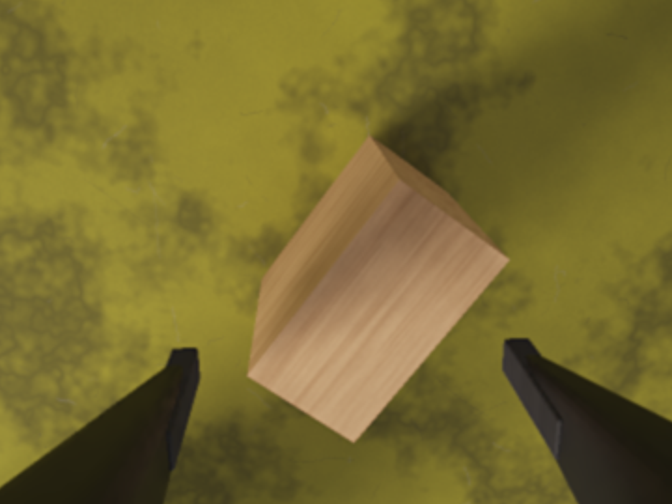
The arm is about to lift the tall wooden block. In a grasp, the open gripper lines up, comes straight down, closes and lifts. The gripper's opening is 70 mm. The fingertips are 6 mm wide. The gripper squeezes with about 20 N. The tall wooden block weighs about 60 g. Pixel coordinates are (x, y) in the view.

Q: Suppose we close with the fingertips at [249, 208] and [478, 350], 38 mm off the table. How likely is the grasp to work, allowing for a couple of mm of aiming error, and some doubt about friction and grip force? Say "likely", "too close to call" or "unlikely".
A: likely
